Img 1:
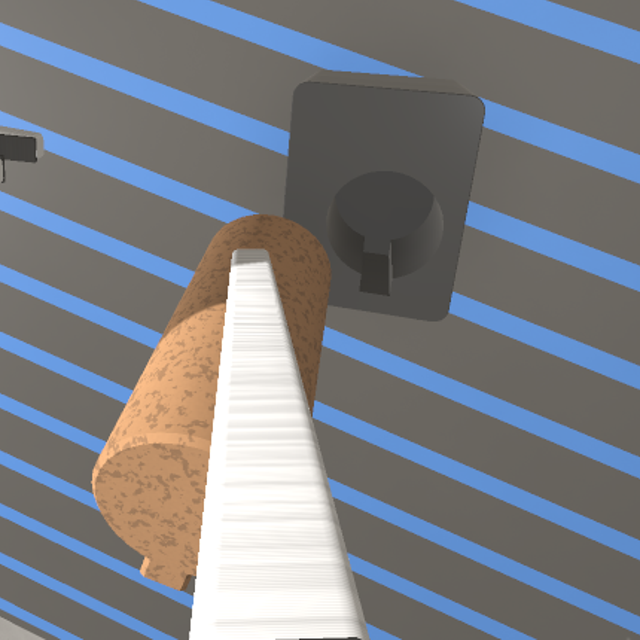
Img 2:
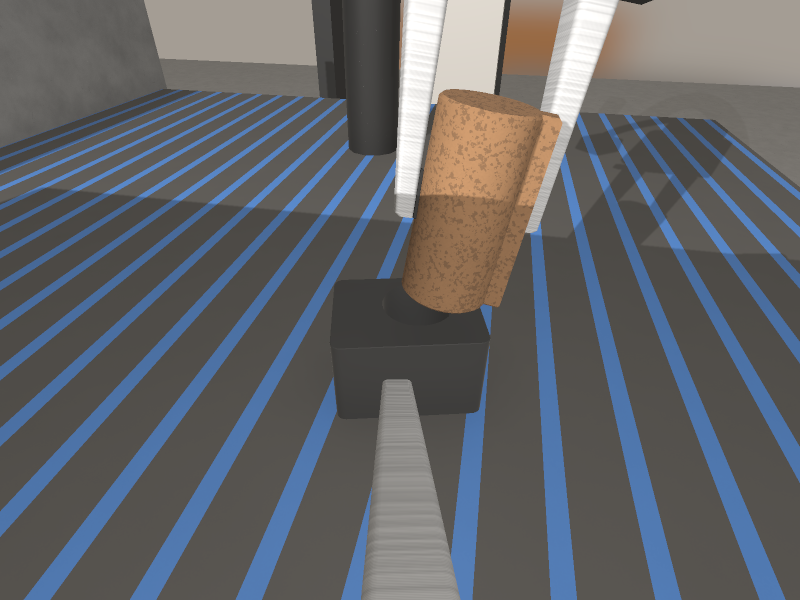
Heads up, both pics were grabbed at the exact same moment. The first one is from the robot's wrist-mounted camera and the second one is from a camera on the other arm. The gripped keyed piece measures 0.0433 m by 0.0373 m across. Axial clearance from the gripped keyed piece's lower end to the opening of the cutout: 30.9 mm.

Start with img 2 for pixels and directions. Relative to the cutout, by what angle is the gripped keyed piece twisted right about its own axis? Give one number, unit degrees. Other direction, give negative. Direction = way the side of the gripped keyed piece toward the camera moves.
-15
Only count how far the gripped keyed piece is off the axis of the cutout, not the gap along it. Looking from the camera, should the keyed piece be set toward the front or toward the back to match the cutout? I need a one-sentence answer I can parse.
It should be set toward the back.
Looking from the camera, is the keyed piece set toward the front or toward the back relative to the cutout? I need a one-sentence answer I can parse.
It is set toward the front.
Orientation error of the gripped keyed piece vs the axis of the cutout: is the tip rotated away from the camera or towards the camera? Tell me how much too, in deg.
Towards, 3°
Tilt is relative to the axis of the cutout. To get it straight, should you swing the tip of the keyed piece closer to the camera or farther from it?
farther
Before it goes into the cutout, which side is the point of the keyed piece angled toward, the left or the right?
It's angled toward the left.
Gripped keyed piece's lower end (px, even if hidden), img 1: [268, 268]
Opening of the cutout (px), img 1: [383, 226]
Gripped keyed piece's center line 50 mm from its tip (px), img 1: [228, 394]
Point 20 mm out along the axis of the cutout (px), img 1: [383, 248]
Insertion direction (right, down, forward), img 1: [0.22, -0.28, 0.93]
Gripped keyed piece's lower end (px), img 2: [443, 289]
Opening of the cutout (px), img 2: [418, 303]
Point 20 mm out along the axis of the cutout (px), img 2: [419, 271]
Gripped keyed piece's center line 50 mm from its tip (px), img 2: [471, 180]
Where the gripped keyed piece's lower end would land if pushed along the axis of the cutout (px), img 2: [439, 343]
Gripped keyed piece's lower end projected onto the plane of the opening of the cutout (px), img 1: [285, 232]
